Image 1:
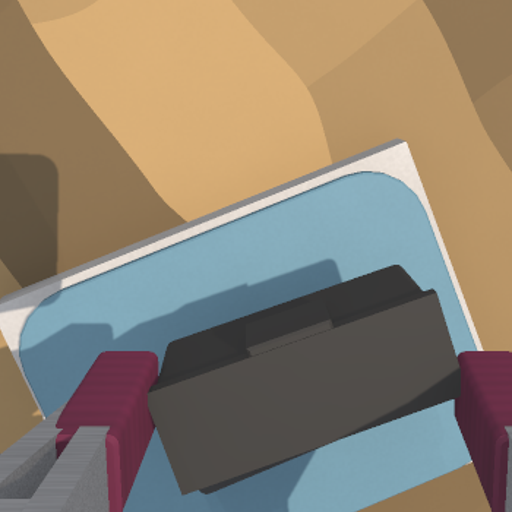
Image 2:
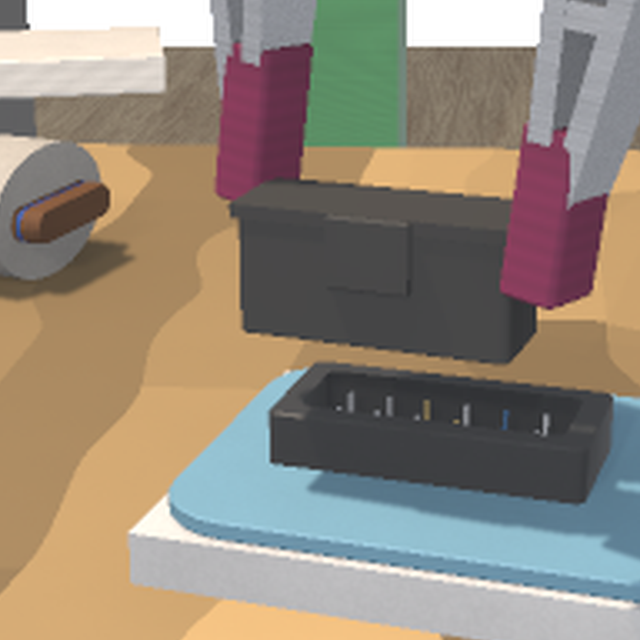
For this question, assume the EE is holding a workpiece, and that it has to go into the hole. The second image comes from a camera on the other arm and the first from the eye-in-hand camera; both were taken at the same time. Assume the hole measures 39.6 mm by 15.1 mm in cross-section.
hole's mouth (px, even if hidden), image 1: (299, 393)
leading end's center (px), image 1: (297, 344)
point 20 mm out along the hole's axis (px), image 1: (310, 448)
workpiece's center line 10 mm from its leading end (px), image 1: (303, 369)
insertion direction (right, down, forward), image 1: [-0.09, -0.13, 0.99]
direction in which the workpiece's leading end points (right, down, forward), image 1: [-0.09, -0.13, 0.99]
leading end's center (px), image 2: (387, 332)
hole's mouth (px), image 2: (441, 401)
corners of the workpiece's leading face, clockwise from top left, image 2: (237, 332), (278, 300), (538, 332), (508, 367)
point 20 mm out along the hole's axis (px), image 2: (444, 273)
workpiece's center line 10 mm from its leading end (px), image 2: (387, 263)
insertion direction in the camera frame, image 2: [0.03, 0.93, 0.37]
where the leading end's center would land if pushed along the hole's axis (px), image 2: (386, 435)
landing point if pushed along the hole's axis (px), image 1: (290, 312)

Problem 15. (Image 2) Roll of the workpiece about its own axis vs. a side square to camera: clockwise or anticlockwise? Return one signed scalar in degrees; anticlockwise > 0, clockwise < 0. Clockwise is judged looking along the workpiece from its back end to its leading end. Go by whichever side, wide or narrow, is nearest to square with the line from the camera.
-19.6

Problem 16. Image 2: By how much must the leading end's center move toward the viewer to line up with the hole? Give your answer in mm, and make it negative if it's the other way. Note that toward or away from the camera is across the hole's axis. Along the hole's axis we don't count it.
-13.1

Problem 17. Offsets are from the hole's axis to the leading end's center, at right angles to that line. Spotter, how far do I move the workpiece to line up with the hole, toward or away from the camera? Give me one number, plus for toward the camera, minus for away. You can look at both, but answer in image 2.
-13.1 mm

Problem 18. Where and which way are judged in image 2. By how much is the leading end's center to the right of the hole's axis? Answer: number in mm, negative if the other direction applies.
-7.9

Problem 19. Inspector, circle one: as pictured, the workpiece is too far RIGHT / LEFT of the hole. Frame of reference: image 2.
Left

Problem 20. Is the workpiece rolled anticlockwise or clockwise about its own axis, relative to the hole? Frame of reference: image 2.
clockwise

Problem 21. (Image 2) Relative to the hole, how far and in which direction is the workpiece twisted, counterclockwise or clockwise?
It's twisted 3.3° clockwise.

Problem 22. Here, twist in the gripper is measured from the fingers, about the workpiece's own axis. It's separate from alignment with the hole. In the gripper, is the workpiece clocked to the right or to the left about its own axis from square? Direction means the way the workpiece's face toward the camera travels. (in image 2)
right

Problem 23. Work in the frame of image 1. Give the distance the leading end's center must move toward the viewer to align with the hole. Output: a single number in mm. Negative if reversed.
-15.3

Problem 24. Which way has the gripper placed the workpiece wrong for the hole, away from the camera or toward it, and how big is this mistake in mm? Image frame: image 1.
Toward the camera, 15.3 mm.
